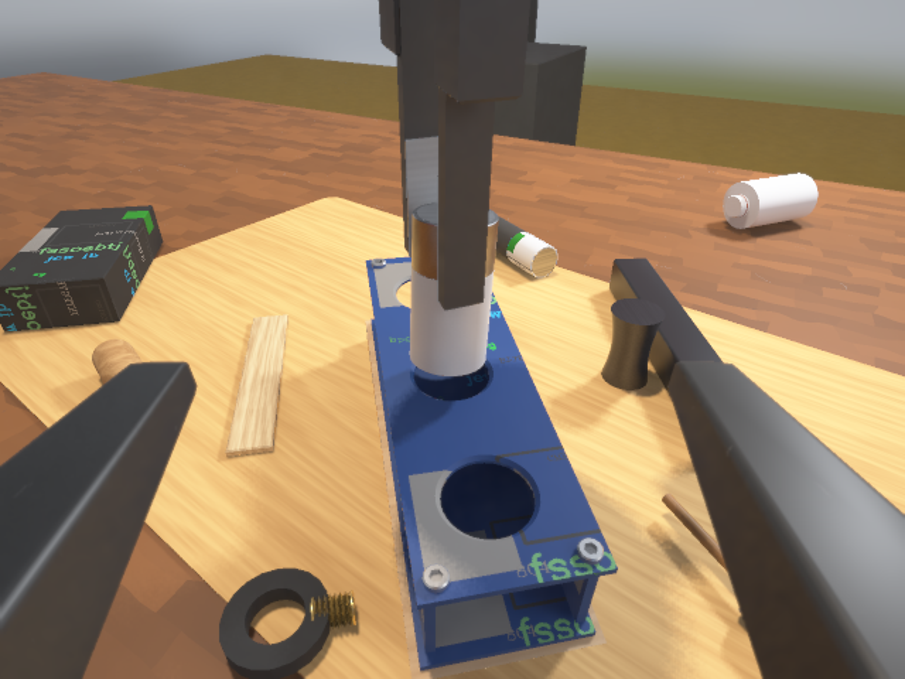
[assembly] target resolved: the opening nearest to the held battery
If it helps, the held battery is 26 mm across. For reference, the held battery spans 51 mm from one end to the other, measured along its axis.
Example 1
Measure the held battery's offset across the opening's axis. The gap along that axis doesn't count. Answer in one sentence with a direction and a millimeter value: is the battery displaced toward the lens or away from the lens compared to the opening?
It is displaced 2.9 mm toward the lens.
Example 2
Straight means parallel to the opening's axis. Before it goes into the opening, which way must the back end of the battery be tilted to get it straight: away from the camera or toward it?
The back end must be tilted 8° toward the camera.
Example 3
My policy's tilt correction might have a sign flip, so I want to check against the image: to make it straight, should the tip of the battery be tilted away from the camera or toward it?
The tip should be tilted away from the camera.
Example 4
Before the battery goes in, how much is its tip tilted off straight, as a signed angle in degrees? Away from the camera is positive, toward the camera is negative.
-8°
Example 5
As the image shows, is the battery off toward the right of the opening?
No
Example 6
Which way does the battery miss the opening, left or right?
left
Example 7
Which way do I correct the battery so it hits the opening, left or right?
right
